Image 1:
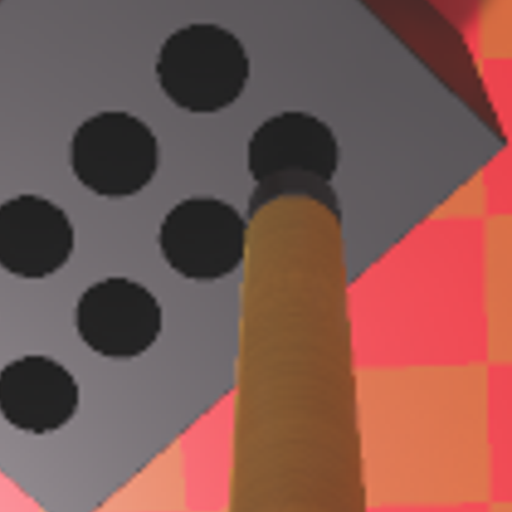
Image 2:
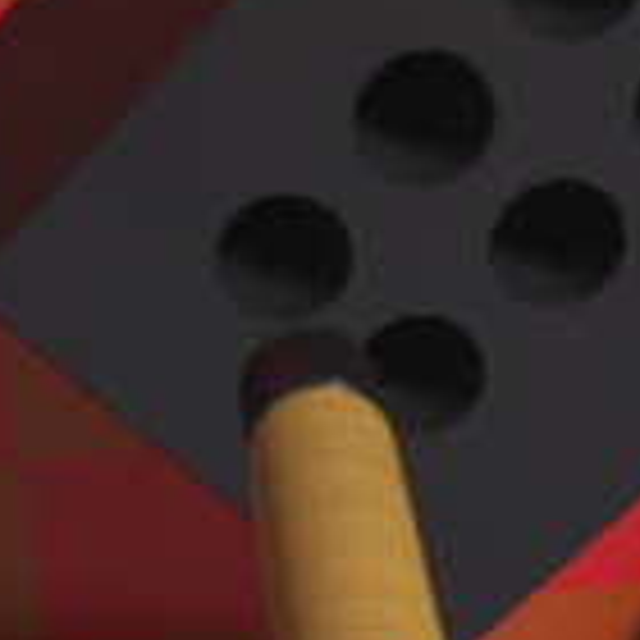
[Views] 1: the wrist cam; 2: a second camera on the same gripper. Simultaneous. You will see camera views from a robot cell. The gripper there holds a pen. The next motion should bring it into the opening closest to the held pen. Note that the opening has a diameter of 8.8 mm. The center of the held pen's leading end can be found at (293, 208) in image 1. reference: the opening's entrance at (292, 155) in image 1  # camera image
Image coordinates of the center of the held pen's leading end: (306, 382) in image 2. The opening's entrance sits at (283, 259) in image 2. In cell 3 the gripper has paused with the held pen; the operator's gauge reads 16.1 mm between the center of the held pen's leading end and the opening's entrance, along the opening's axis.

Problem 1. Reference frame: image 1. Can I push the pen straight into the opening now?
Yes. It's lined up and straight, so slide it straight in.
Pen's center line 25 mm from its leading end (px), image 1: (294, 318)
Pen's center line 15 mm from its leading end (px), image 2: (332, 514)
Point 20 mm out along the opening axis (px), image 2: (312, 410)
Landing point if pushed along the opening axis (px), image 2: (283, 262)
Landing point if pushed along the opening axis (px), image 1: (292, 153)
